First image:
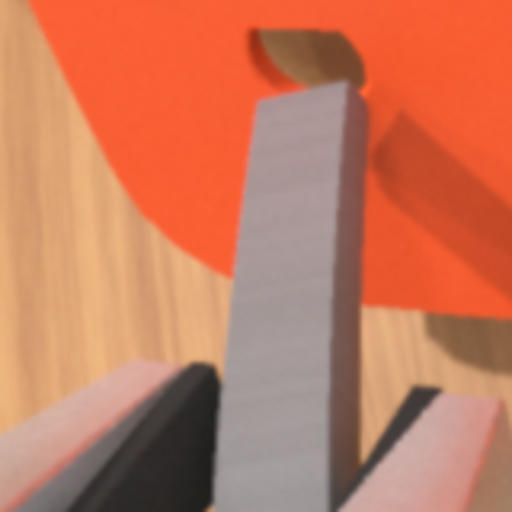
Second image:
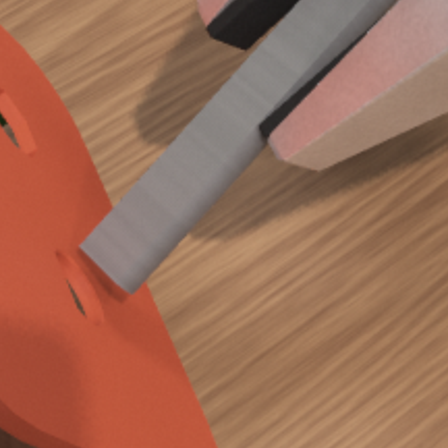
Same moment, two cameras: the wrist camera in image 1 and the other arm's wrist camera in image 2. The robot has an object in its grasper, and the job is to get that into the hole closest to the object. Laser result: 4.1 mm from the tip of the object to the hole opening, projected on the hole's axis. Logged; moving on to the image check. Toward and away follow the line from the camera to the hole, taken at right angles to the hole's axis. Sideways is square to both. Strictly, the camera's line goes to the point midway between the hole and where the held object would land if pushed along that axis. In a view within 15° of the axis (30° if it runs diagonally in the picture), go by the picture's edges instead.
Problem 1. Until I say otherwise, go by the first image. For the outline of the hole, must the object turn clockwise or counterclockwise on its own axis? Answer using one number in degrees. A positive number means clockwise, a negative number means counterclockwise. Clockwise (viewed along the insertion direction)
+1

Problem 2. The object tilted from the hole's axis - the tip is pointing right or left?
left

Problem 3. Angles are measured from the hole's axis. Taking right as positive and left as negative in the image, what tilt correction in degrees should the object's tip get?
14°
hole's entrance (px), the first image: (306, 64)
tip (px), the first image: (313, 116)
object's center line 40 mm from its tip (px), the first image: (288, 482)
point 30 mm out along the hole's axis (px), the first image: (172, 314)
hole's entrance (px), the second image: (79, 288)
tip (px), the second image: (106, 270)
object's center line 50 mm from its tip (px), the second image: (332, 19)
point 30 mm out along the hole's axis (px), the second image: (252, 182)
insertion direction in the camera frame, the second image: [-0.83, 0.52, 0.20]
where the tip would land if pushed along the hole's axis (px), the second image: (83, 284)
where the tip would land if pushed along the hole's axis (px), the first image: (329, 86)

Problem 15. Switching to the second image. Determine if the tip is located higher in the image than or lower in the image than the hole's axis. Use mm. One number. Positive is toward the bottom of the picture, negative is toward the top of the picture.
-0.2

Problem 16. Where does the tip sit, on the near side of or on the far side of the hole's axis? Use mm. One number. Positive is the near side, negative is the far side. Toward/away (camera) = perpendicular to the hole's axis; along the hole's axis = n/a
-3.1

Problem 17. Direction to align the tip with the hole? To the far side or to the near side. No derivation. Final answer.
near side
